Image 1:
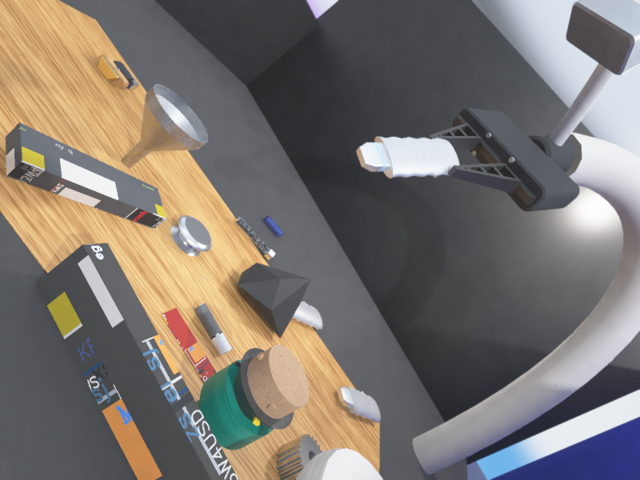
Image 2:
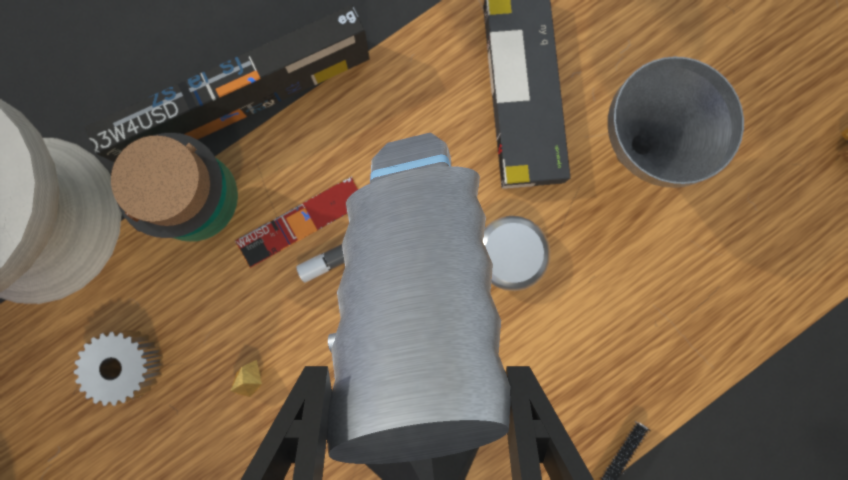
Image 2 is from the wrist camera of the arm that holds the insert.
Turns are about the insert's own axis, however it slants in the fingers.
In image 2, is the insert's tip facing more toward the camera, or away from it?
away
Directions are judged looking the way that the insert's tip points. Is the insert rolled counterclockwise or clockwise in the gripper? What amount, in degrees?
counterclockwise, 16 degrees
